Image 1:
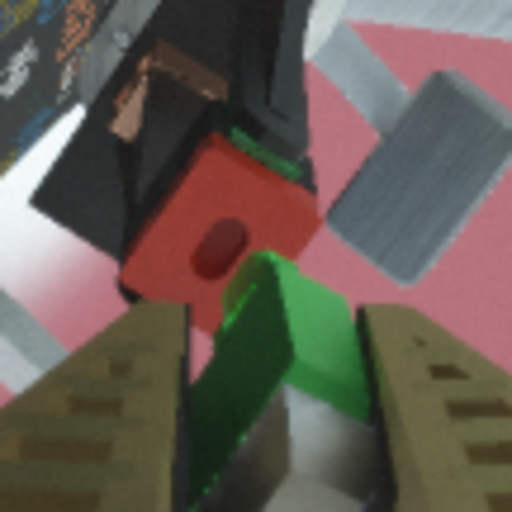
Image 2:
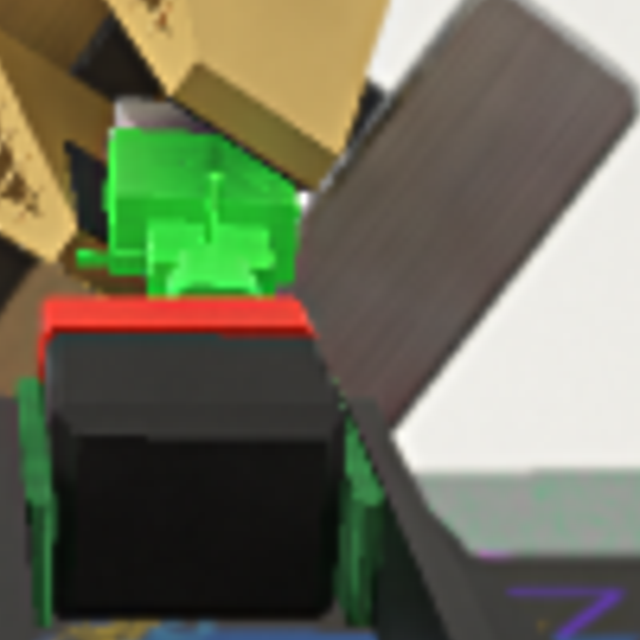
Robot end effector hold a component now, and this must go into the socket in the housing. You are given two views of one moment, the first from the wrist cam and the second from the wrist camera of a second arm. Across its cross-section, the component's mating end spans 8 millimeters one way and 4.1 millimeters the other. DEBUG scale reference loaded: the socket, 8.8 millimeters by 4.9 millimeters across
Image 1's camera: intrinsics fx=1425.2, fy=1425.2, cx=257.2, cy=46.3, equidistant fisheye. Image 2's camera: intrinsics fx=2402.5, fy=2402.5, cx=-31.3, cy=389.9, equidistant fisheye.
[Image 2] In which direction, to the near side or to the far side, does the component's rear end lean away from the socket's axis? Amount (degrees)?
1° to the near side
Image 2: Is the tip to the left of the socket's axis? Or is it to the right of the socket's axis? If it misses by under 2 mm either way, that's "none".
right
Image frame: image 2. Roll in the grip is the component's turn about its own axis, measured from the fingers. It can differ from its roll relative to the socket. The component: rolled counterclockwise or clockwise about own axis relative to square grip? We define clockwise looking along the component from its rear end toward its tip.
clockwise
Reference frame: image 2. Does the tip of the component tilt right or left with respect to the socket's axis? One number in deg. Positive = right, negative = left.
-3
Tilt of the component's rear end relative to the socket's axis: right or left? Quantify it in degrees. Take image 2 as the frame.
3° right
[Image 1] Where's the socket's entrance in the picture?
[219, 249]
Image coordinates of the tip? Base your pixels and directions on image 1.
[250, 282]
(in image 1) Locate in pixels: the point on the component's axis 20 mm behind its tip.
[264, 365]
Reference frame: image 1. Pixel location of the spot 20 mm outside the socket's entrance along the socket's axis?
[217, 319]
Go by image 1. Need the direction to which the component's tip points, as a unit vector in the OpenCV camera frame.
[-0.07, -0.22, 0.97]
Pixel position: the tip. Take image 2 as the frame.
[216, 307]
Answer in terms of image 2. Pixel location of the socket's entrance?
[169, 397]
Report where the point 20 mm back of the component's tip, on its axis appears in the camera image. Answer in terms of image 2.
[203, 230]
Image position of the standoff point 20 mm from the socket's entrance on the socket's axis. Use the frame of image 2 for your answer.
[149, 313]
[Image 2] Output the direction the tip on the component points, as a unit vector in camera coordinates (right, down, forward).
[-0.04, 0.40, -0.92]
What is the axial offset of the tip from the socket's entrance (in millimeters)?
21
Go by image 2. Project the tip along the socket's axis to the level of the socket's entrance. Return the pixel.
[243, 394]
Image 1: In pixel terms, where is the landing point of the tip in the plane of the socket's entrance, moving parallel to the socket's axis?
[249, 213]
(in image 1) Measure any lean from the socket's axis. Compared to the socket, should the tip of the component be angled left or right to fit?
Right.
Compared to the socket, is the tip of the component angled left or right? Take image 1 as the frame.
Left.
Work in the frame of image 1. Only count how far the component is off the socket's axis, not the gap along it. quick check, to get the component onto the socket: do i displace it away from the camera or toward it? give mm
away from the camera, 5 mm
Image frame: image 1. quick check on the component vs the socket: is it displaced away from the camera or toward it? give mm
toward the camera, 5 mm
